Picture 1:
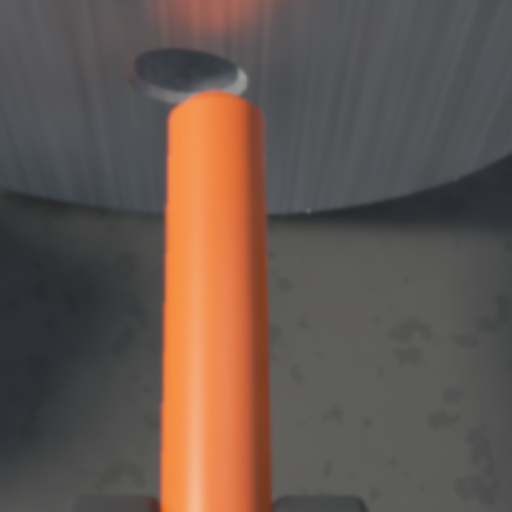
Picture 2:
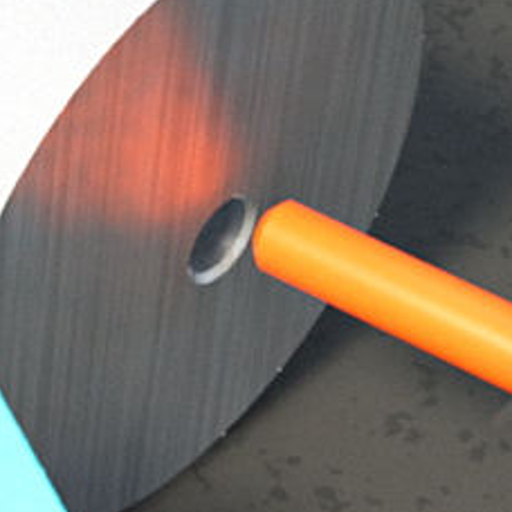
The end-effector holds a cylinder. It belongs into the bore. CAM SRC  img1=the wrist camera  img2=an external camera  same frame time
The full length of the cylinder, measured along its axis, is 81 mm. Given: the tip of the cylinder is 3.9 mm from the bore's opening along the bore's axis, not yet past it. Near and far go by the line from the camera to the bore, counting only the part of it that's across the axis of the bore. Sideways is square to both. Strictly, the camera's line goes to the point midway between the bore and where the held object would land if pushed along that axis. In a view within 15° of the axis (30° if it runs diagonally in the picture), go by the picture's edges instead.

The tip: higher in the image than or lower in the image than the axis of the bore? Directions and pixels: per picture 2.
higher

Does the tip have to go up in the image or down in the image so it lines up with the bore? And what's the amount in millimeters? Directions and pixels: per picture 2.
down, 3.9 mm

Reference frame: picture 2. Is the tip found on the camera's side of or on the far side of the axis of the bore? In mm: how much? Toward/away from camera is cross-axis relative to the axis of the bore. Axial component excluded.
far side, 1.1 mm

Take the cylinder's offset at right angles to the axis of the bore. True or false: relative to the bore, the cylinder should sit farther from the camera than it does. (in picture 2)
False

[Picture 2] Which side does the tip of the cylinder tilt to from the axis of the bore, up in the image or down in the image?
down

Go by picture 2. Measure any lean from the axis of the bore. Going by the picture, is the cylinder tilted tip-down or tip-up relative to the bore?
tip-down
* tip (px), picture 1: (217, 107)
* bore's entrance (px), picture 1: (185, 77)
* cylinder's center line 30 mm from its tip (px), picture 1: (217, 411)
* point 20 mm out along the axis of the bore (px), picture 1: (164, 268)
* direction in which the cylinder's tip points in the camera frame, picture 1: [0.00, -0.85, 0.53]
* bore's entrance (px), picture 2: (222, 239)
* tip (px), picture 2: (268, 231)
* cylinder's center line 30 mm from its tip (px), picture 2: (489, 337)
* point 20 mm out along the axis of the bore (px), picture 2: (354, 327)
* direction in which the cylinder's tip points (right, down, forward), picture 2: [-0.73, -0.30, 0.62]
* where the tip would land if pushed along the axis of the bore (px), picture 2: (243, 214)
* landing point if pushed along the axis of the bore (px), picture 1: (220, 71)

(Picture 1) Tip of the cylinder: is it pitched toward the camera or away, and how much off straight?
Away, 5°
